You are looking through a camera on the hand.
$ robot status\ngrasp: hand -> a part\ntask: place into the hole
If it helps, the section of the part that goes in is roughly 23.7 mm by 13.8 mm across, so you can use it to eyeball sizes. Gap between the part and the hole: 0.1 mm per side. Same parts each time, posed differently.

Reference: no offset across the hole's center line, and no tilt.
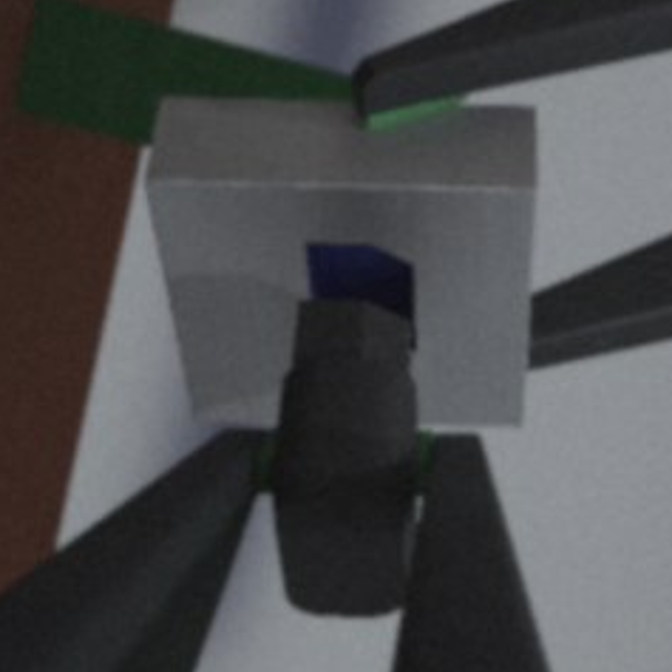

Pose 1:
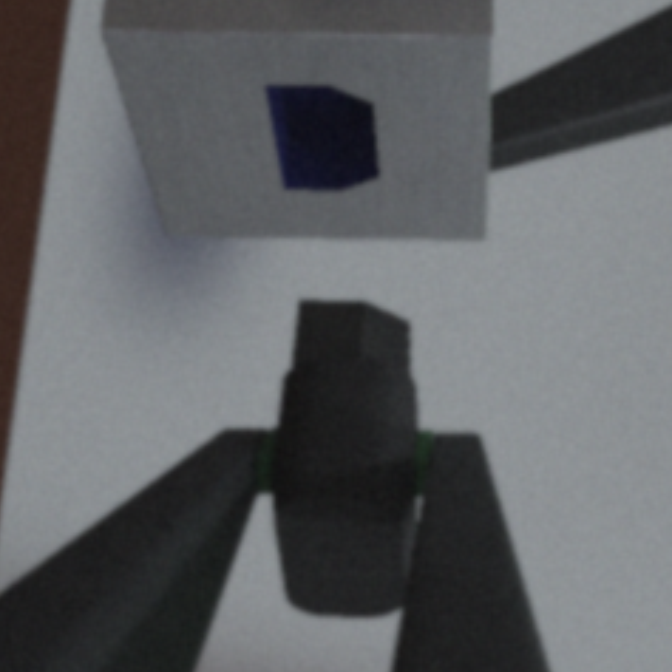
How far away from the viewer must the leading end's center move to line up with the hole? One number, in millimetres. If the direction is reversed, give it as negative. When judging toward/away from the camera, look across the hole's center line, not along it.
-3.5
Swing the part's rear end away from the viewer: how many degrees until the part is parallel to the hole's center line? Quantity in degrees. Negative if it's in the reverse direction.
+13
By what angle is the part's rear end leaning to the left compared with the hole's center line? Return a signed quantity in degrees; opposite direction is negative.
+2
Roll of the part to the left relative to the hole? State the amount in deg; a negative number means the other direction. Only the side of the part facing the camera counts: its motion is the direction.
0
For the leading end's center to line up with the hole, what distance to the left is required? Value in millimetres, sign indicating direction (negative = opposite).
+5.9
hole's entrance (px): [325, 140]

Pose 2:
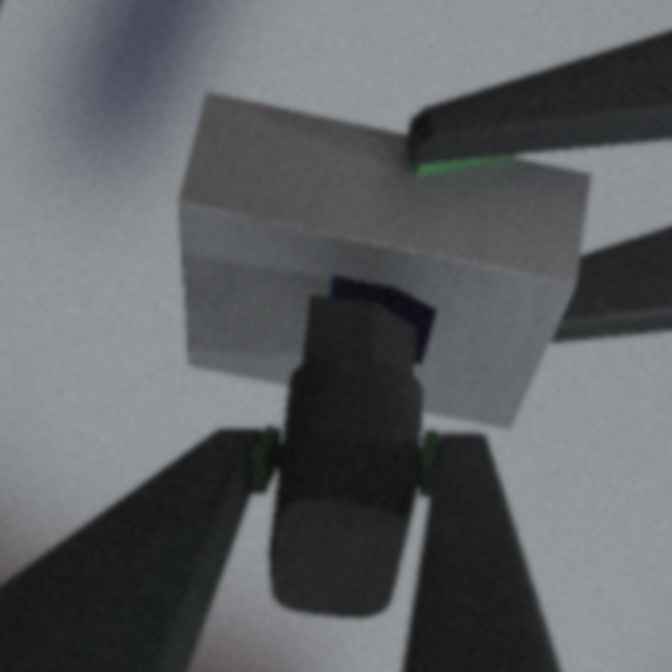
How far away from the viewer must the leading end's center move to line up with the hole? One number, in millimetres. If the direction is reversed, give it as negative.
+1.2
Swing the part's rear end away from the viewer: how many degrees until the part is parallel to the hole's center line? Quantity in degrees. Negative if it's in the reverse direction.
+16
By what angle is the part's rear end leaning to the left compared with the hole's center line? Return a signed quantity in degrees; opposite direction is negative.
-5
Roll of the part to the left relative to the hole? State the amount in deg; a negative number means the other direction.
0
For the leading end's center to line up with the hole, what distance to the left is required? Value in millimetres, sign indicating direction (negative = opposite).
-2.1
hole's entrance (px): [378, 327]

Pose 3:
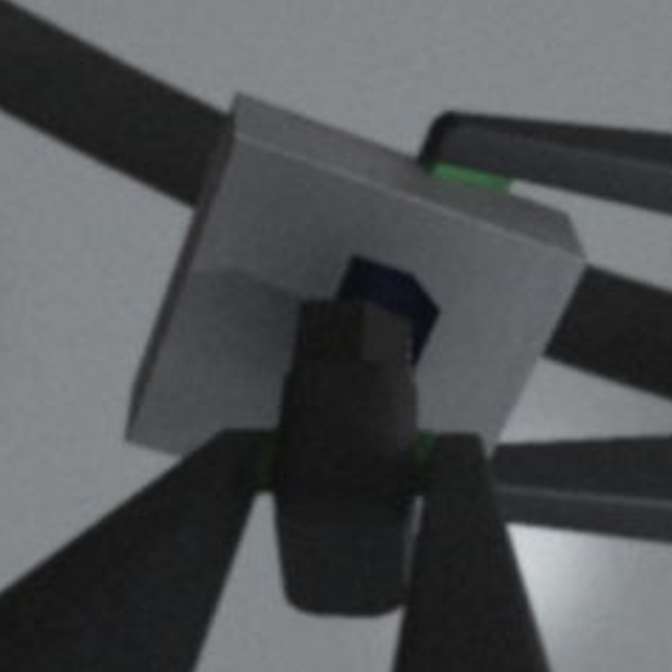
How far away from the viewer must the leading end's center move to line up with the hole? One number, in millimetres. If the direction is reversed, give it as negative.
+0.6
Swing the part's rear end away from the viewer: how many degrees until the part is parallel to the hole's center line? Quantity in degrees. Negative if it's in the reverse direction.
-20
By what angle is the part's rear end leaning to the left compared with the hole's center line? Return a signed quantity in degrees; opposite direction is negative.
+9
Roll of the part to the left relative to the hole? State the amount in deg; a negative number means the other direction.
+23
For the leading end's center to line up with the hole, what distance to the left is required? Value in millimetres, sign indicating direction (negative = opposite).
-1.7
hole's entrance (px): [369, 347]

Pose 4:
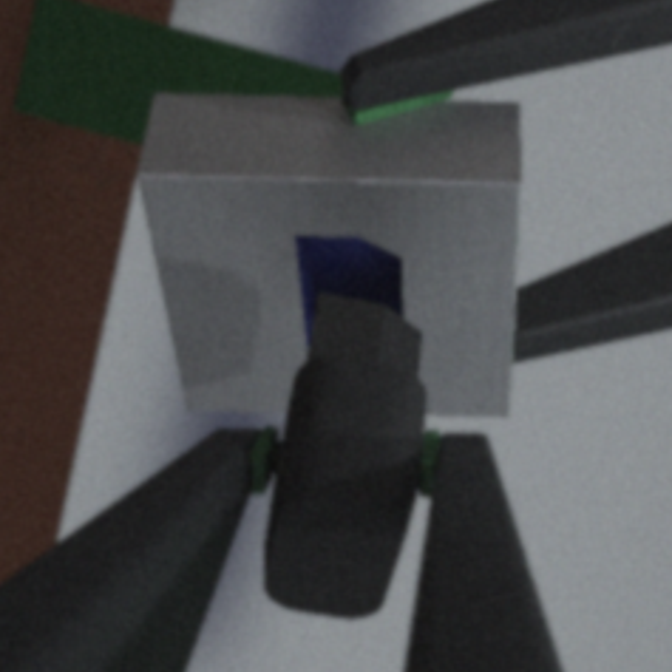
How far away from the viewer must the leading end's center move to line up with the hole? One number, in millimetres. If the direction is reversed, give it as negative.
+2.9
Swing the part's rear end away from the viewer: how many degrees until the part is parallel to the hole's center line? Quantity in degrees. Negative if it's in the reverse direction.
0
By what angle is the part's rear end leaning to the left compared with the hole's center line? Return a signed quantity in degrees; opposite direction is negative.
+2
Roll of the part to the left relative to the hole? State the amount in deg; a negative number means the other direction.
-12
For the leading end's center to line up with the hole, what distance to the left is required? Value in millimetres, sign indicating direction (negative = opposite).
+1.6
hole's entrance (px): [352, 300]

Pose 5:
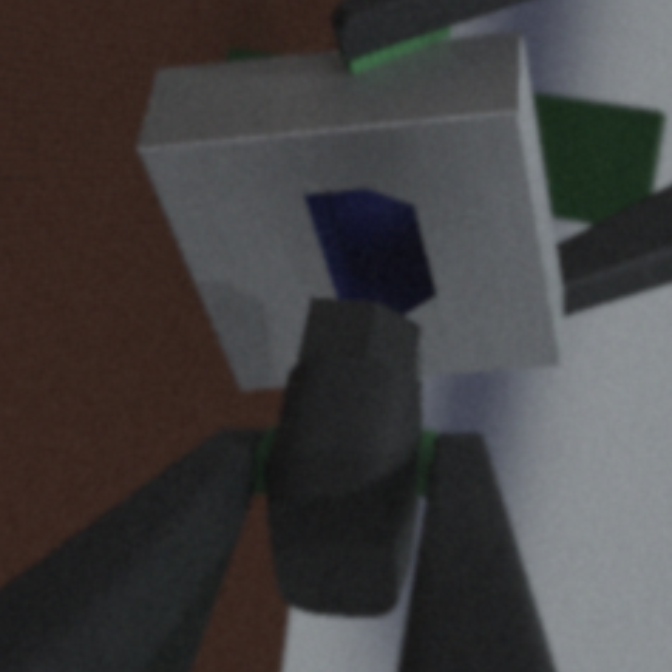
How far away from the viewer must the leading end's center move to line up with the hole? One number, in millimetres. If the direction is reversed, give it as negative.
-4.5
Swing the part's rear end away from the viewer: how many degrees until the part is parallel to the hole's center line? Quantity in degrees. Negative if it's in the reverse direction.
0
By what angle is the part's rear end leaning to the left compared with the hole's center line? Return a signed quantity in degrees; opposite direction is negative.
+3
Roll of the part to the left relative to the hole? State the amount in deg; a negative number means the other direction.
-10
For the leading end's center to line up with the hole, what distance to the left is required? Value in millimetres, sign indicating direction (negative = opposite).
+0.9
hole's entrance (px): [375, 256]

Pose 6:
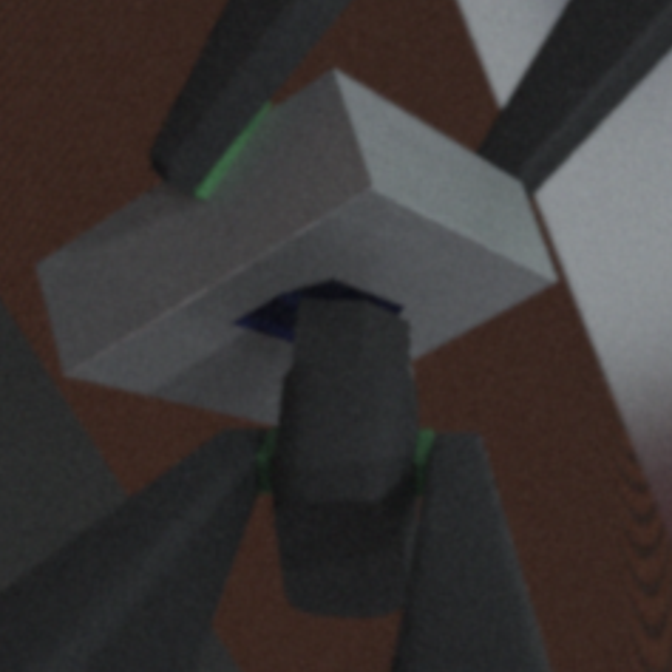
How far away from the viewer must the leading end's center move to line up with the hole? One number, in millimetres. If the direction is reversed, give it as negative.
-3.1
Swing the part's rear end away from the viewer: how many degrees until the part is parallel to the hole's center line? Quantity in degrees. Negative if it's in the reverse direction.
+21
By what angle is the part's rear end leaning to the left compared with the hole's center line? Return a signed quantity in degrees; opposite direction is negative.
+17
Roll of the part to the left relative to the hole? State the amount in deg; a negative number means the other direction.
-34
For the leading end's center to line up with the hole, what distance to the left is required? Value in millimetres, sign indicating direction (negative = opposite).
+2.0
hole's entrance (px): [328, 317]

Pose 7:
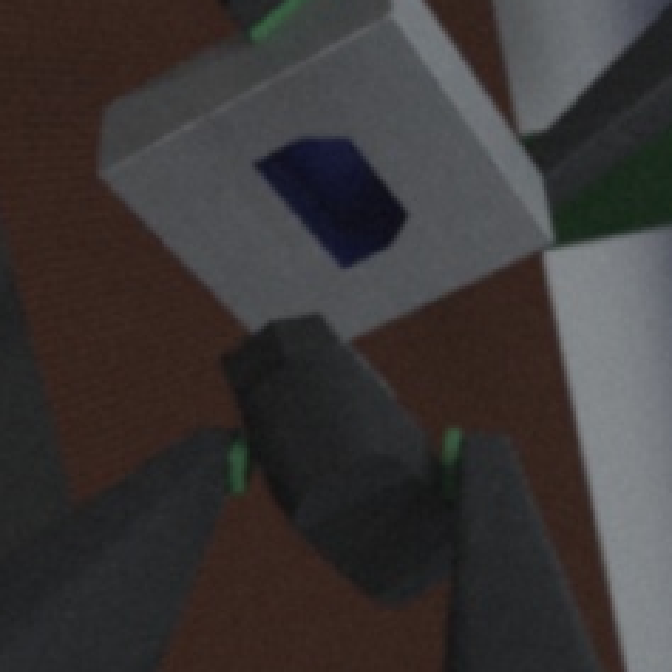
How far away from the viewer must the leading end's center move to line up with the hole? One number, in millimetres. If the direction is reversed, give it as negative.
-3.1
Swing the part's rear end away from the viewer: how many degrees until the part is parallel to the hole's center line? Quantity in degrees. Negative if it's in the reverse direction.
+9
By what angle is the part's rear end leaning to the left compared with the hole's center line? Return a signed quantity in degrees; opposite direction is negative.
-15
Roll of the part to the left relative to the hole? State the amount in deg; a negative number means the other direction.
0
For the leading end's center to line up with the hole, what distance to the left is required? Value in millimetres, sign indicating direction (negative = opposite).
-4.5
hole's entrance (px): [339, 198]
